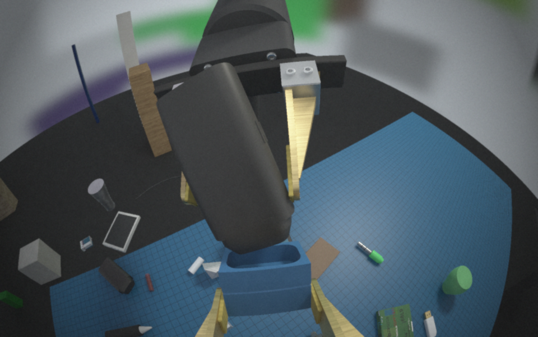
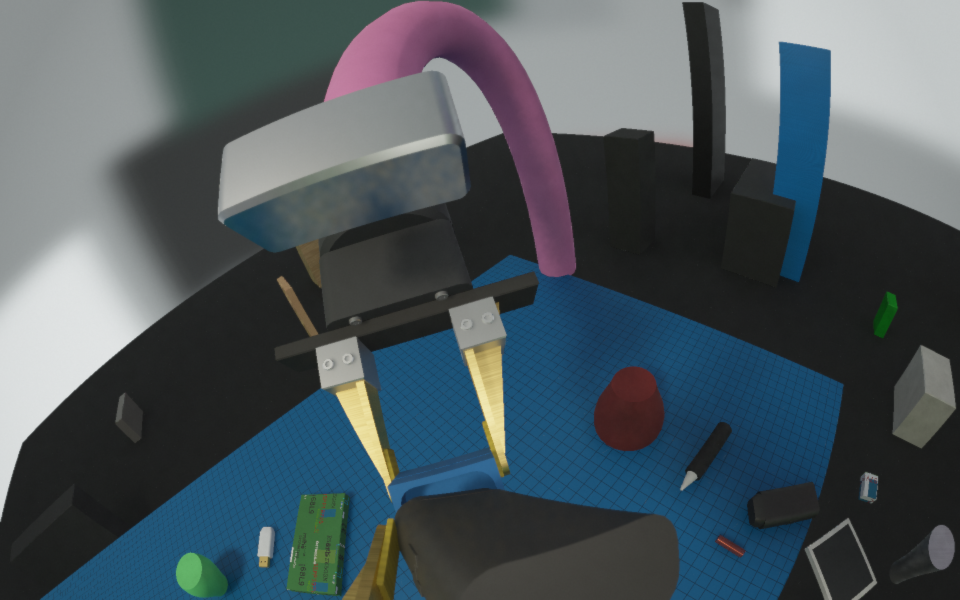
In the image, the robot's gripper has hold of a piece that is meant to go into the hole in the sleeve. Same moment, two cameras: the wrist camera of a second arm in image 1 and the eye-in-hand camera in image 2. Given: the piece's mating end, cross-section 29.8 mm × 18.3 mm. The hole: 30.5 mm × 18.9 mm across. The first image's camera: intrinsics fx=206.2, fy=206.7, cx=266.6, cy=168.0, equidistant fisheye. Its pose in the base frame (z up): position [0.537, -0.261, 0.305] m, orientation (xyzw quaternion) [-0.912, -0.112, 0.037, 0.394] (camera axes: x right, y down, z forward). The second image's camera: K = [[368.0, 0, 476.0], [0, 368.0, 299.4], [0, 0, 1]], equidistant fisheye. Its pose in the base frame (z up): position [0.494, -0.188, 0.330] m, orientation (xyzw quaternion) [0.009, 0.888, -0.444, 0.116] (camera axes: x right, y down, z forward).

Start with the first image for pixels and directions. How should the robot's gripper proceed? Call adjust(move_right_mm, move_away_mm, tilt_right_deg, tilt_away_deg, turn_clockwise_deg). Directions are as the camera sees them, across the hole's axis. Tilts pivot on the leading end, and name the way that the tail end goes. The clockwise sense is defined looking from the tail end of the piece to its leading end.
adjust(-0.6, -1.9, 19, 3, -12)

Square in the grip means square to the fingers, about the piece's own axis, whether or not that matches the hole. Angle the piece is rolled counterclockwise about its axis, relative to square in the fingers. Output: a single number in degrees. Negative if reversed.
1

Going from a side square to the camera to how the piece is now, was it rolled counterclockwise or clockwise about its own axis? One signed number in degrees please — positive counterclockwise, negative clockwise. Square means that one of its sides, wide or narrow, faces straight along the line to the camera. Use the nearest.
-20

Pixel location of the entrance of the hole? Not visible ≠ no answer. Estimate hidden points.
(263, 255)

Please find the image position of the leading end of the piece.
(263, 240)

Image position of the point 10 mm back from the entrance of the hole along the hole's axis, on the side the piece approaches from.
(260, 234)

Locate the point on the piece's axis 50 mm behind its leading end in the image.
(211, 128)

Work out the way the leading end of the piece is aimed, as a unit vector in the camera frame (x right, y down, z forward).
[0.40, 0.91, 0.12]

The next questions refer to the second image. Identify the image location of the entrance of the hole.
(451, 507)

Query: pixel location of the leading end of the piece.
(450, 519)

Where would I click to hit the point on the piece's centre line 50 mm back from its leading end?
(524, 565)

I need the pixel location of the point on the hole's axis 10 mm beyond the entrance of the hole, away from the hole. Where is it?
(450, 517)

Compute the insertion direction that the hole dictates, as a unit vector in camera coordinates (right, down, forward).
[-0.03, 0.25, 0.97]

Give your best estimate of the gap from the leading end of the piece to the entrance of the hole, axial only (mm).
6 mm

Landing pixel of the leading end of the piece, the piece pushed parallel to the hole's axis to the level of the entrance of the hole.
(451, 512)

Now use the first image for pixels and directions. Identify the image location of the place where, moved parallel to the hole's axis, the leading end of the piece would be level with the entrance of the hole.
(264, 253)
